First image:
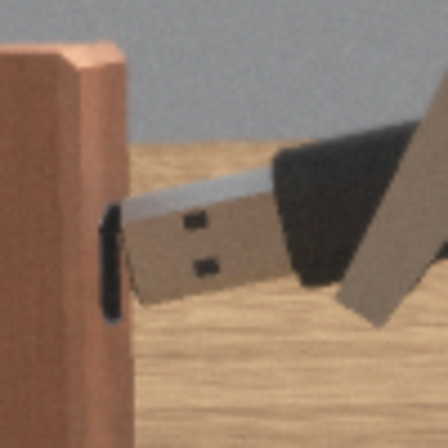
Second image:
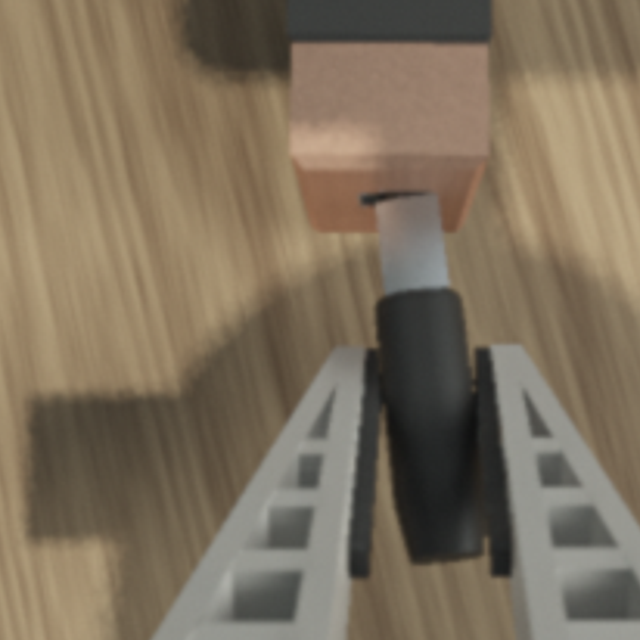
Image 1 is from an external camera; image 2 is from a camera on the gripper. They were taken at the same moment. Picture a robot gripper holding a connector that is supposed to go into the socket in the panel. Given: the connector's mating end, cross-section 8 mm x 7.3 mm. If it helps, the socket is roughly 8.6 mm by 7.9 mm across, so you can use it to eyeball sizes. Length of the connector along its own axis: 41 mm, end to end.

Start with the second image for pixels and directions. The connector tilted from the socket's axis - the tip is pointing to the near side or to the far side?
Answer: far side
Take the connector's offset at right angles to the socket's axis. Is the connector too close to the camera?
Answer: Yes.
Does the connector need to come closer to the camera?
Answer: No.
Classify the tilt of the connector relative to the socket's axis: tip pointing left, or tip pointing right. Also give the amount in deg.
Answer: left, 6°
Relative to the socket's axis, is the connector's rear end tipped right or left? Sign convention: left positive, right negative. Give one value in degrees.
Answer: -6
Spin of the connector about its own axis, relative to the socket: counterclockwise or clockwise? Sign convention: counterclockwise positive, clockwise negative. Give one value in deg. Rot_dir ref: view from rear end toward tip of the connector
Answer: 3
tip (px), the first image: (129, 254)
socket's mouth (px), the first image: (109, 265)
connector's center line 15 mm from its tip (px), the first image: (326, 212)
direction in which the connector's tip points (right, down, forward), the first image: [-0.96, 0.22, 0.19]
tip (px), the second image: (407, 208)
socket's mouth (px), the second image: (393, 199)
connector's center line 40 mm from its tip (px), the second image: (445, 547)
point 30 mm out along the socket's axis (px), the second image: (394, 451)
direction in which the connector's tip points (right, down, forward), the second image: [-0.11, -0.93, 0.36]
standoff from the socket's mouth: 1.2 mm
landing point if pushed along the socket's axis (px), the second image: (406, 198)
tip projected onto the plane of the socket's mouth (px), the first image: (113, 254)
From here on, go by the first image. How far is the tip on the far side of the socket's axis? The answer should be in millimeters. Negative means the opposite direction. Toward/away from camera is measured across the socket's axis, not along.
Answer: 1.5
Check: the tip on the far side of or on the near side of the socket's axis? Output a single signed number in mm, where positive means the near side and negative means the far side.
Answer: -1.5
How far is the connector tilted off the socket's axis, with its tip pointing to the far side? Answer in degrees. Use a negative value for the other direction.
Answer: -5
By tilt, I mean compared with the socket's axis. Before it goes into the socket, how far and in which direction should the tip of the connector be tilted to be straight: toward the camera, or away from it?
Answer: 5° away from the camera
